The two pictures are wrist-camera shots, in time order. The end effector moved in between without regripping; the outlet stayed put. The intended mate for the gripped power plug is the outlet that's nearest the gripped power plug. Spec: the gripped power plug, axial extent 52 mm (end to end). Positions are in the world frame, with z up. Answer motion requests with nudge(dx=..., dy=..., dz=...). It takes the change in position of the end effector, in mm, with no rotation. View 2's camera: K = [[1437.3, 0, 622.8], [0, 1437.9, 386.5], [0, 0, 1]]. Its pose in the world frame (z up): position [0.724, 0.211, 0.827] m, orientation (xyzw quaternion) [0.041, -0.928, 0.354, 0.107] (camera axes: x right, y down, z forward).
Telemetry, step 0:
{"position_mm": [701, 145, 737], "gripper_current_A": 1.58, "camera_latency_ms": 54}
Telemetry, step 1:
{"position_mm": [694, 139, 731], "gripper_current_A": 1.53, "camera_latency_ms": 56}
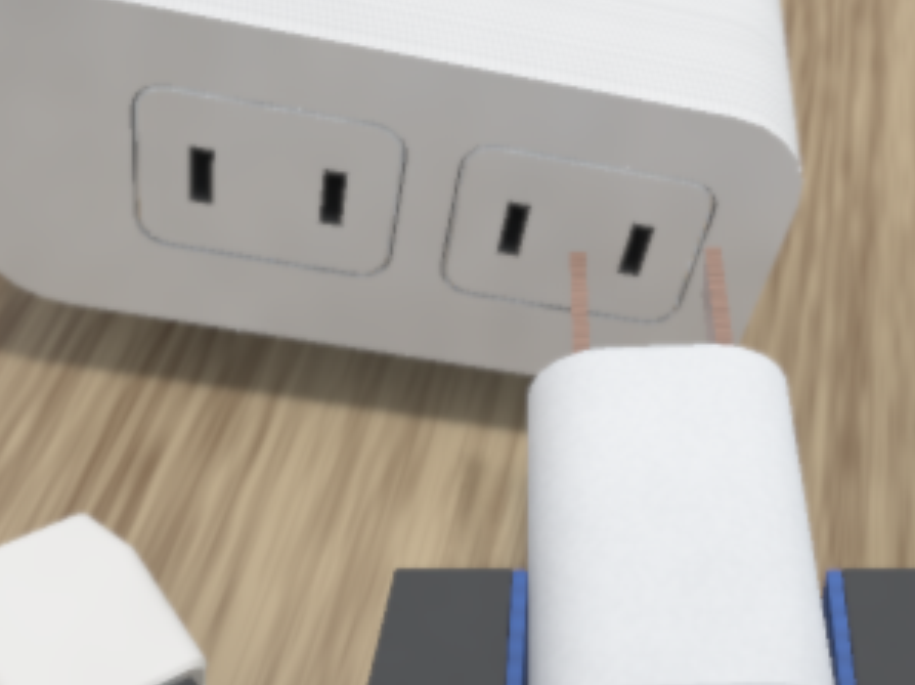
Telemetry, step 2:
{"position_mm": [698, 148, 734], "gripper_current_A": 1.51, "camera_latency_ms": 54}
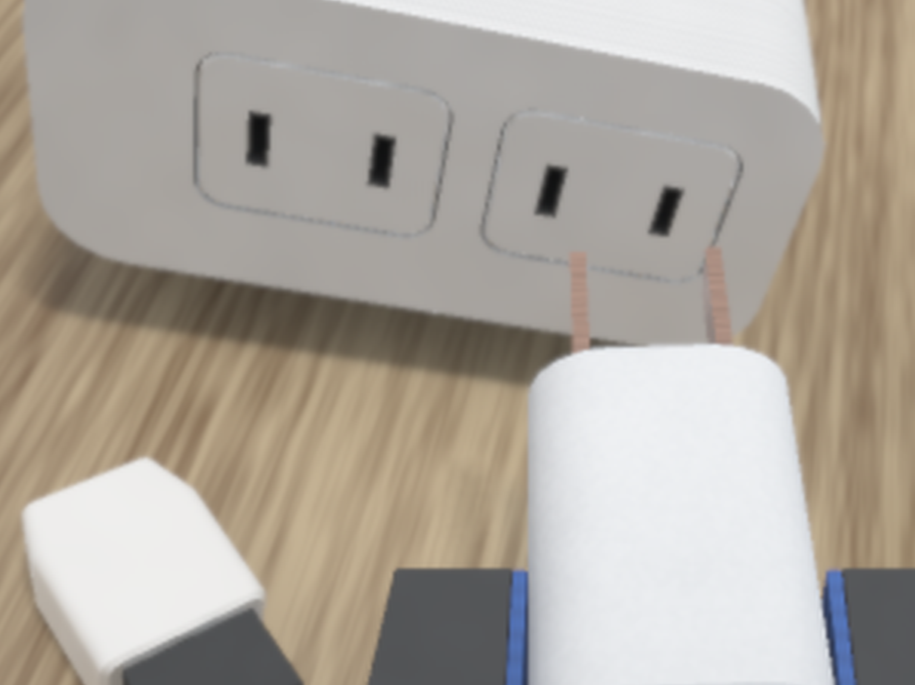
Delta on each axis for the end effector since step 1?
[4, 9, 3]
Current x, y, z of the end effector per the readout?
[698, 148, 734]
